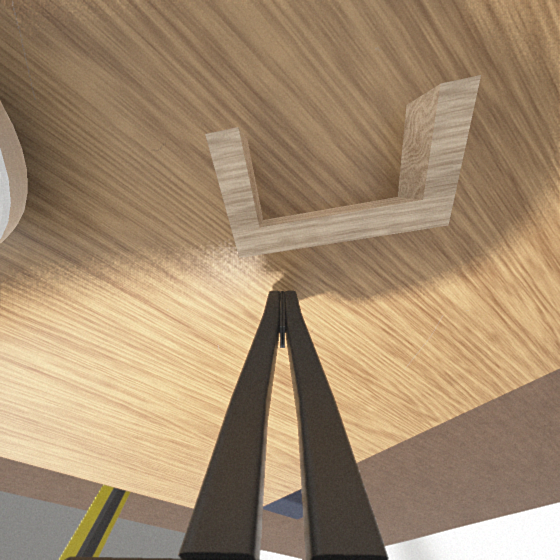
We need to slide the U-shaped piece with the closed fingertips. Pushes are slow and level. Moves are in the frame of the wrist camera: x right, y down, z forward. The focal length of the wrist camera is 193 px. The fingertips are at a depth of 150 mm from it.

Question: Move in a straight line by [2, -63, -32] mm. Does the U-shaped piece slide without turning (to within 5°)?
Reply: No

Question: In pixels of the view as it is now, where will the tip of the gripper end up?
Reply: [287, 202]

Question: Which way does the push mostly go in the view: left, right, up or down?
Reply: up
